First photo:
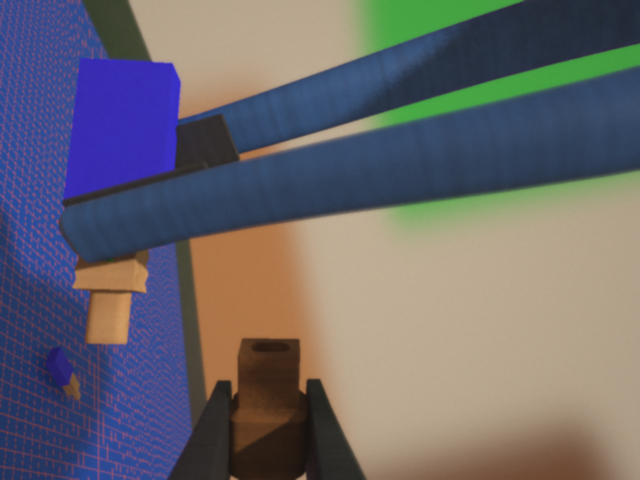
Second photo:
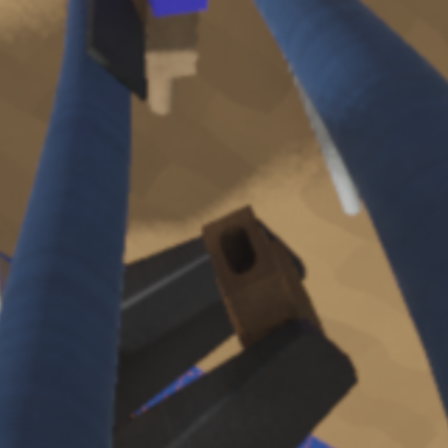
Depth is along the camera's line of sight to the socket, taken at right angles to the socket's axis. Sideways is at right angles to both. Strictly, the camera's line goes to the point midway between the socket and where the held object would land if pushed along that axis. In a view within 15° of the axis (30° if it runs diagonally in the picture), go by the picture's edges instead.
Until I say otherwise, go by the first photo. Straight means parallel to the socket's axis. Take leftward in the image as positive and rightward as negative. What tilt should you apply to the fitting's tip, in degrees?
-5°

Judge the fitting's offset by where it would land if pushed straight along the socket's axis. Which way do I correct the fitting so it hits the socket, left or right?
right

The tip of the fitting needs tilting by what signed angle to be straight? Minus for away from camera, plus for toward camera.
-22°

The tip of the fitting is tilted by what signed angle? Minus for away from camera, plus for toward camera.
+22°
